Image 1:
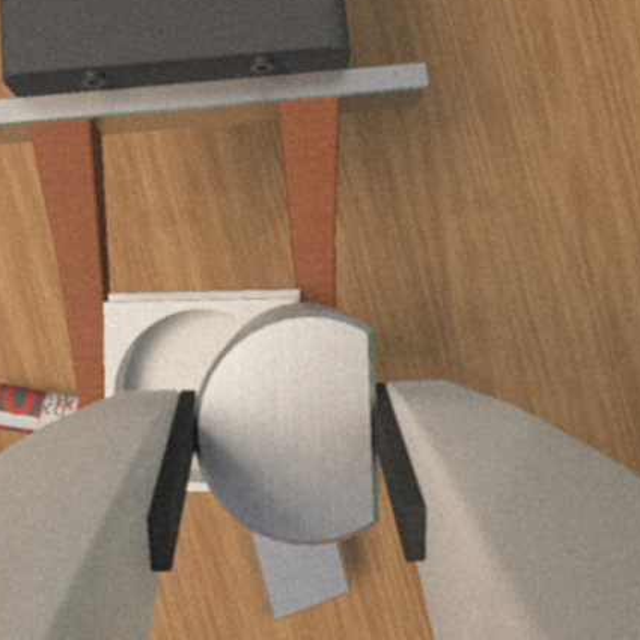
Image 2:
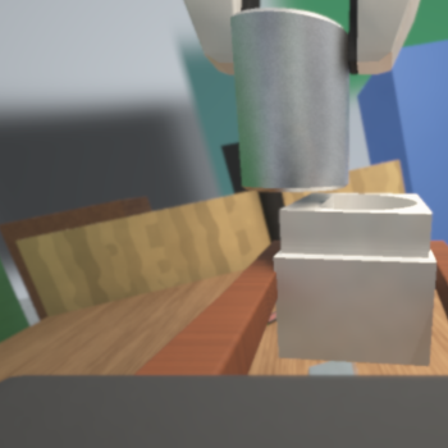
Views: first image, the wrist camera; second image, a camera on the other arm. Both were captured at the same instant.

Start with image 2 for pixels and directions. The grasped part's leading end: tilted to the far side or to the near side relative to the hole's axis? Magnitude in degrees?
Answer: 0 deg

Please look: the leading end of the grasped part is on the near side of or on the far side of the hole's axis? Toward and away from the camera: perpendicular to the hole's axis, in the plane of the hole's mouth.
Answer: far side

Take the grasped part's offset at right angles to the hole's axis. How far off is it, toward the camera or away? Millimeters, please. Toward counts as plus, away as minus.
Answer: -1.9 mm

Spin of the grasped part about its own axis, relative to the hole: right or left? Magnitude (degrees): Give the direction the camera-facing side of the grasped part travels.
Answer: 1 deg right
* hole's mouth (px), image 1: (200, 395)
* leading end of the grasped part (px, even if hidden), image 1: (301, 389)
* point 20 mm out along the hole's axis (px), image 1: (188, 413)
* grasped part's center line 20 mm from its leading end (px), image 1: (305, 406)
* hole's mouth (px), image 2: (359, 201)
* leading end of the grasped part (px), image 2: (292, 185)
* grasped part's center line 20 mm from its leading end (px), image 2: (290, 110)
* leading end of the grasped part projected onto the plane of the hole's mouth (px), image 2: (293, 200)
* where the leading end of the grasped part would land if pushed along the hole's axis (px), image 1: (301, 386)

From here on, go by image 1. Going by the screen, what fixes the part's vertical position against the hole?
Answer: Bring it lower

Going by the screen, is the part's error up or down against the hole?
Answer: The error is up on the screen.
